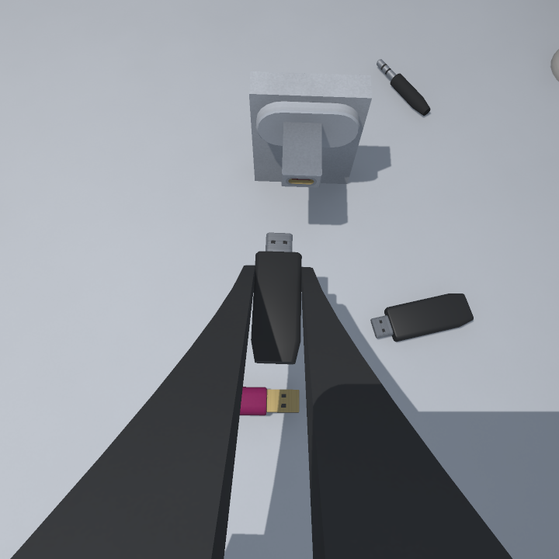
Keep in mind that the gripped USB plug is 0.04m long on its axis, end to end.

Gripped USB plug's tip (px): (279, 234)
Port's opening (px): (301, 181)
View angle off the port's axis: 57°
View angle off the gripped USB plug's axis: 63°
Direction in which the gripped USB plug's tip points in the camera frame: [0.03, -0.94, 0.35]
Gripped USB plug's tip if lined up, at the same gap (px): (300, 245)
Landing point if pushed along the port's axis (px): (281, 168)
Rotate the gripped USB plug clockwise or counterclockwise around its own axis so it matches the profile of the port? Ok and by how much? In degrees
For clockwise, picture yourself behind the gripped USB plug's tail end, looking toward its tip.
0°
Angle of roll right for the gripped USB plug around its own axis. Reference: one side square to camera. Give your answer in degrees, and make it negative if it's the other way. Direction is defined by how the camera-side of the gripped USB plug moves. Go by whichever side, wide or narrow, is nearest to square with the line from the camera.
0
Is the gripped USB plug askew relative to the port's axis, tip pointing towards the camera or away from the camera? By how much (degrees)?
0°
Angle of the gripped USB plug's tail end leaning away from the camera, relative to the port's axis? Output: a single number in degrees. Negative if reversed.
0
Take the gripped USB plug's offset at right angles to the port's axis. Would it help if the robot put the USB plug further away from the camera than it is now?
Yes
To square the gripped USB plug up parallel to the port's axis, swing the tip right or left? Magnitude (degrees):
0°
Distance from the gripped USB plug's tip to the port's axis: 10 mm
